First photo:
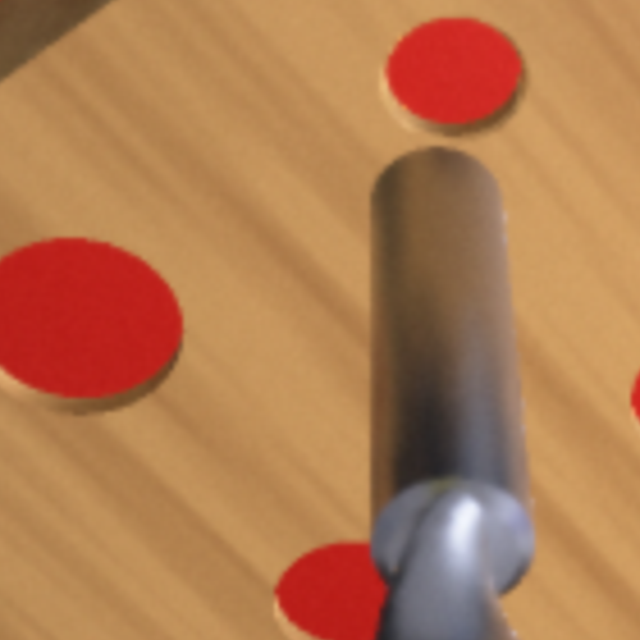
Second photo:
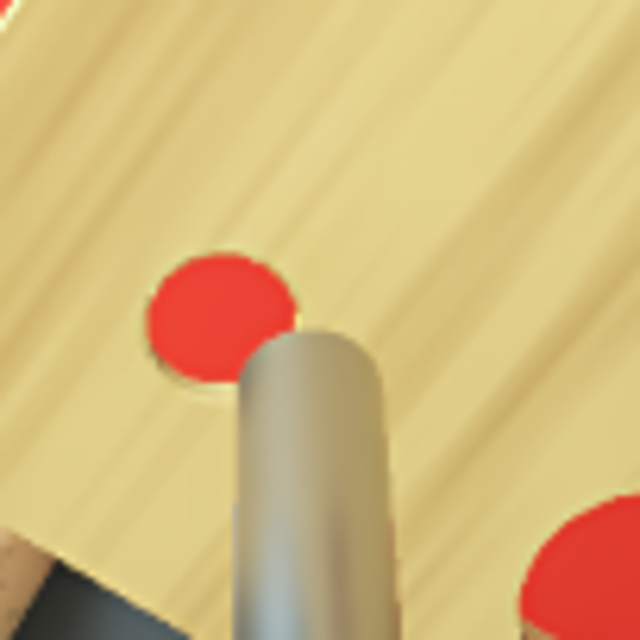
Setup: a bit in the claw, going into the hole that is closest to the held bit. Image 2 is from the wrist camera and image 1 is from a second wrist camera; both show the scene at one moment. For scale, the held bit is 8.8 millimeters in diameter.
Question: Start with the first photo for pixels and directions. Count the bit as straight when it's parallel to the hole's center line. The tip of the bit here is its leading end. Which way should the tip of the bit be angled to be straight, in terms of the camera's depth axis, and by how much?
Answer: Toward the camera, 4°
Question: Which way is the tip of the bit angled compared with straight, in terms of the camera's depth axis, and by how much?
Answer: Away from the camera, 4°
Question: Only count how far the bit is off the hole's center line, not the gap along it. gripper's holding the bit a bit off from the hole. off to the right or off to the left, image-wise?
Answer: to the left
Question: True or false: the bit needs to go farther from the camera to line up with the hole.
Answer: False
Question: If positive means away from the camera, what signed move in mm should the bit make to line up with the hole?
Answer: -4.3 mm
